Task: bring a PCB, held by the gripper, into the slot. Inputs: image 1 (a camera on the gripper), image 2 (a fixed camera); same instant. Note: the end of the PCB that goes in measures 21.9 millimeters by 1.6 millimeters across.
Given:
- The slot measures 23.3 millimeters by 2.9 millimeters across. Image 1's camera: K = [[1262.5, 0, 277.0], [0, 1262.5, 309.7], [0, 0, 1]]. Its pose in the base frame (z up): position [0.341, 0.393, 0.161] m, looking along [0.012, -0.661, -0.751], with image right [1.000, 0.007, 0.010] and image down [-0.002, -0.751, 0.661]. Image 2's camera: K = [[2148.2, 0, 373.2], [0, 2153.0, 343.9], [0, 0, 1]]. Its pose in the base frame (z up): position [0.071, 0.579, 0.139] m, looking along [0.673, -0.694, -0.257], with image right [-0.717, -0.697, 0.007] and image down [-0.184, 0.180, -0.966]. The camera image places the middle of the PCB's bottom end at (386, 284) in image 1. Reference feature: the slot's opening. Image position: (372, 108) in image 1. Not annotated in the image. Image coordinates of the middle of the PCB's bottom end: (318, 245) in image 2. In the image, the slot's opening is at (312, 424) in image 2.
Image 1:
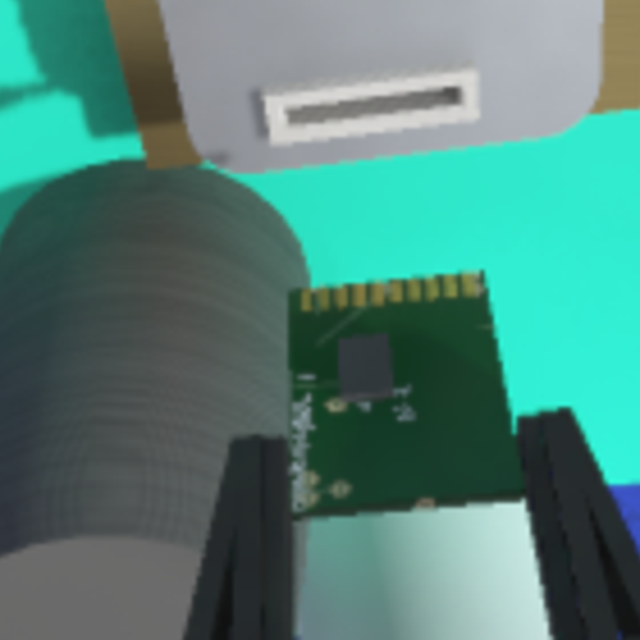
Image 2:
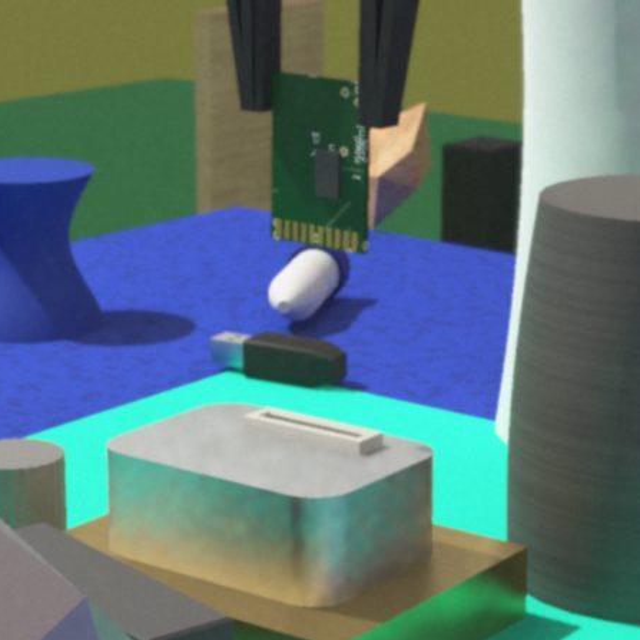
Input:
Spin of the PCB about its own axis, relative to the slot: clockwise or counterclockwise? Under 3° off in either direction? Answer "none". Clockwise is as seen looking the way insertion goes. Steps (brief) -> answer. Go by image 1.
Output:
Across its leading end, its midline runs from (289, 294) to (484, 274)
Matched to the slot, that would run from (289, 294) to (484, 273)
So it's rolled about 1° clockwise
Answer: none
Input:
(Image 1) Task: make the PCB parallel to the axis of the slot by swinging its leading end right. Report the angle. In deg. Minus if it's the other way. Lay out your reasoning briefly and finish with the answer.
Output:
Leading end at (386, 284)
30 mm back along its center line: (406, 491)
If it were straight, that would be at (409, 489)
The difference has a component of 3.8 px left
At about 10.61 px/mm, that's 3.8 / 10.61 = 0.4 mm
Its tail end leans asin(0.4 / 30) = 1° that way, so its leading end points right
Answer: -1
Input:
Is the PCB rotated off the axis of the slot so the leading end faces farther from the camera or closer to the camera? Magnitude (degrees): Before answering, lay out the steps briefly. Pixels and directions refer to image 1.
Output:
If it were straight, the PCB would be seen about 41° from end-on
It's seen about 41° from end-on
Its tail end leans 41 - 41 = 0°
Answer: 0°
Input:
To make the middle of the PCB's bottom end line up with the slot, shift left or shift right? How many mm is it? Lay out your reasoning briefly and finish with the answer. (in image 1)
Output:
Leading end at (386, 284), slot at (372, 108)
Gap along the axis ≈ 35.0 mm
Pushed straight in, it lands at (366, 114)
Its miss has a component of 6.4 px left
Scale that way ≈ 7.55 px/mm
Offset = 6.4 / 7.55 = 0.8 mm
Answer: 0.8 mm right
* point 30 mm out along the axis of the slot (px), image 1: (389, 249)
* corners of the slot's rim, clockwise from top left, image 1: (283, 110), (459, 87), (460, 106), (286, 128)
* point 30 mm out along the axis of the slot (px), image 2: (312, 272)
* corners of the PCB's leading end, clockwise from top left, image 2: (270, 238), (276, 236), (367, 253), (362, 255)
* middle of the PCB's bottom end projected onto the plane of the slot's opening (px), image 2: (318, 423)
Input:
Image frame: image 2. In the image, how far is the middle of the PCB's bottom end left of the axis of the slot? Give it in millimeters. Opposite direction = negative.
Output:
-1.2
